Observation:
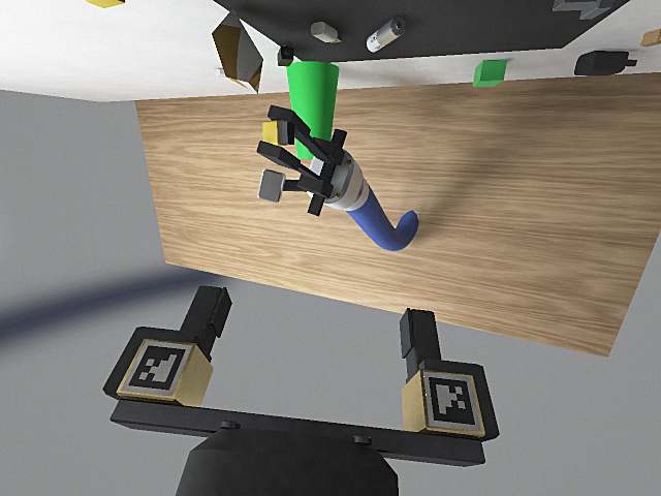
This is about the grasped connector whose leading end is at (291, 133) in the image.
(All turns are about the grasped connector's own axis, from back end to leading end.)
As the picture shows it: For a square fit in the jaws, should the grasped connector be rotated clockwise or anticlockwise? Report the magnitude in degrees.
Clockwise, 22 deg
